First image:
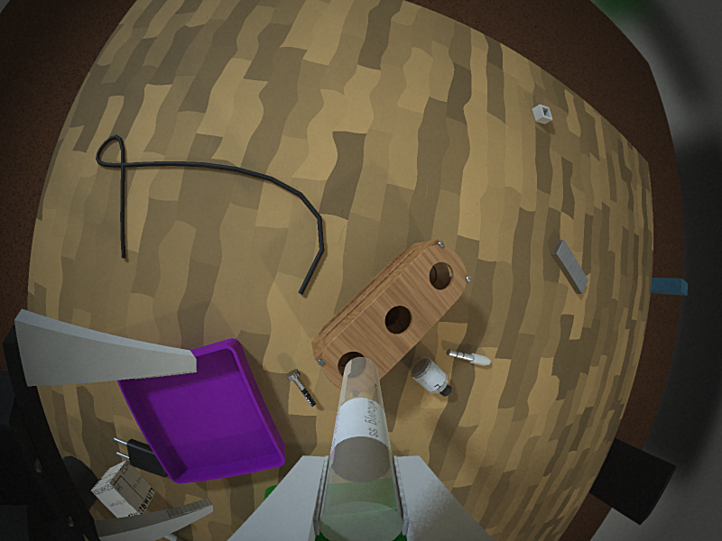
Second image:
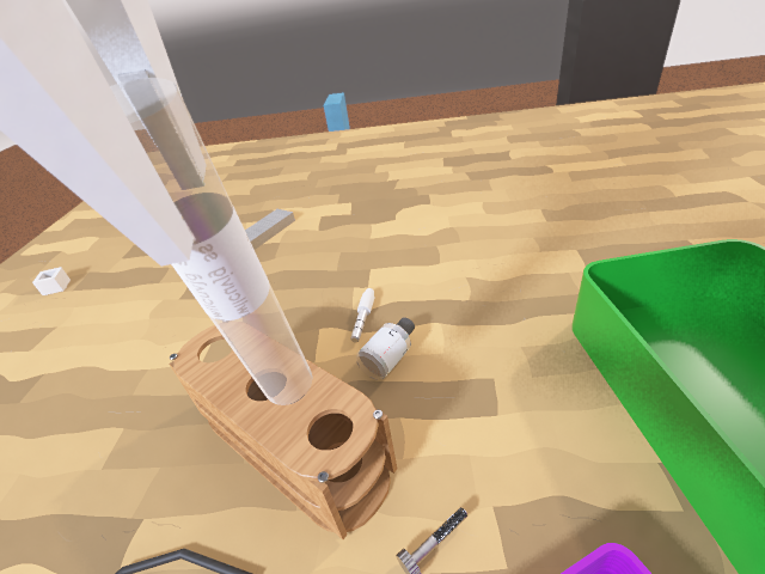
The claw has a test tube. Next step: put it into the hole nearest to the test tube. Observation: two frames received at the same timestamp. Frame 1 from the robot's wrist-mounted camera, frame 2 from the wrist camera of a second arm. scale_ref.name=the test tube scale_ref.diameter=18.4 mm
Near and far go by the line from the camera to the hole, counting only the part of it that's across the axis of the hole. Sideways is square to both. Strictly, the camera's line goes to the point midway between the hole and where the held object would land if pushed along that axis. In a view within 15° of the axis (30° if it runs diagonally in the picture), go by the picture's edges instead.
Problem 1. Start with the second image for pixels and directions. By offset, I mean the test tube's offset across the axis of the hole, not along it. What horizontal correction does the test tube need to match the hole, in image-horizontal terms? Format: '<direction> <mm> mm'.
right 8.8 mm
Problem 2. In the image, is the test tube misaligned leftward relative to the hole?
Yes
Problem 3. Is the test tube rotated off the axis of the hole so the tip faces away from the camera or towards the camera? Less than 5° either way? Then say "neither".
away
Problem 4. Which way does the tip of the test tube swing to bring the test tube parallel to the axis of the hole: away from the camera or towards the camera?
towards
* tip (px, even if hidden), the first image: [361, 372]
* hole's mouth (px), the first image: [352, 365]
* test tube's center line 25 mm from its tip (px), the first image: [361, 389]
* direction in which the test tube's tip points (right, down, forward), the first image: [0.00, 0.00, 1.00]
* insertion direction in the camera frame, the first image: [-0.22, -0.01, 0.98]
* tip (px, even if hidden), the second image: [288, 382]
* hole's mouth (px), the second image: [330, 428]
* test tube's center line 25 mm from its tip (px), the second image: [268, 347]
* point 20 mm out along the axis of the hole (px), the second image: [320, 400]
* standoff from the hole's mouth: 35.8 mm
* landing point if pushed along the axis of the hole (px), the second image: [310, 436]
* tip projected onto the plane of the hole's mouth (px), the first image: [349, 353]
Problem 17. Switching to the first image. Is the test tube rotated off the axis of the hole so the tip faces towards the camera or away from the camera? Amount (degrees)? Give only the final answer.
7° away
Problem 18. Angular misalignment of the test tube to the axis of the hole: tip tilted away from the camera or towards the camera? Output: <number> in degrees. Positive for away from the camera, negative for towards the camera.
7
